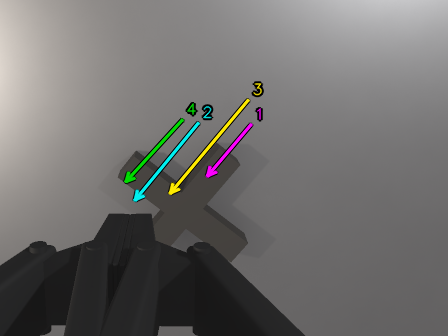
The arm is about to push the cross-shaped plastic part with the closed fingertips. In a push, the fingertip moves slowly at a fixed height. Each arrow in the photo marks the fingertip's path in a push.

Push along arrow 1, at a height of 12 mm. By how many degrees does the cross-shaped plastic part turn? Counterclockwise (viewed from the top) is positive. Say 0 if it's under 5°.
0
